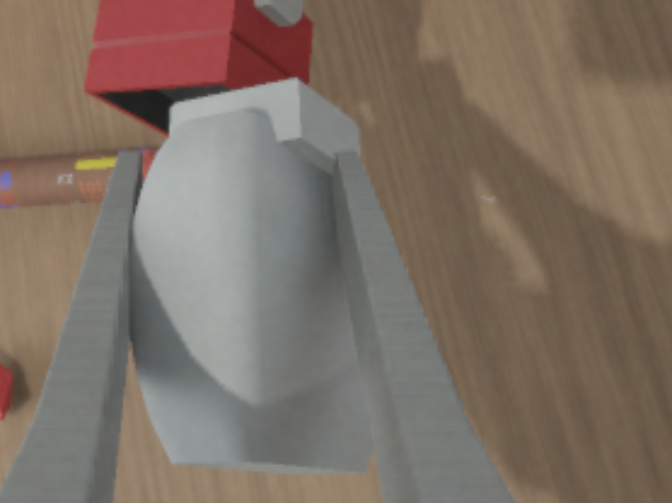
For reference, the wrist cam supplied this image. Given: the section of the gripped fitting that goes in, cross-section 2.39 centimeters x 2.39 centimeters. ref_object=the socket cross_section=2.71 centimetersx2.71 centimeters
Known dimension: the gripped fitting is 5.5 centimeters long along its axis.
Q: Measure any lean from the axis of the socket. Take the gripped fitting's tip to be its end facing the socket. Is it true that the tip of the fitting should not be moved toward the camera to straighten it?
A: No
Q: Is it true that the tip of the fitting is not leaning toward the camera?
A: Yes
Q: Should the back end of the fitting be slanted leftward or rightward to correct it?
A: It should be slanted leftward.
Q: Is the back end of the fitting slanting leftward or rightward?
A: It slants rightward.
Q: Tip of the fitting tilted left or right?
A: Left
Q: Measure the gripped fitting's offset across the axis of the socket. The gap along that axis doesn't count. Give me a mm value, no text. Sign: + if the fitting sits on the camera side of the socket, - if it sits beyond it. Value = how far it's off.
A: 11.8
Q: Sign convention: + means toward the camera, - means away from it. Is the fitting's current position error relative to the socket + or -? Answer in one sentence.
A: The error is +.
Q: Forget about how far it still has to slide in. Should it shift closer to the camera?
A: No
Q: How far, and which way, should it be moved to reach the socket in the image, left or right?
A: 12.3 mm left
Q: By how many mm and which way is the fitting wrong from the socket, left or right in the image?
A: 12.3 mm right
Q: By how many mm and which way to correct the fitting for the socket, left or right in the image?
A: 12.3 mm left
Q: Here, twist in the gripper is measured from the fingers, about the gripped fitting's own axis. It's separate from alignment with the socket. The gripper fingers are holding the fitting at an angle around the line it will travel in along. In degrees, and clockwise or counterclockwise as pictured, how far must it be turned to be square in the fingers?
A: 30 degrees, clockwise
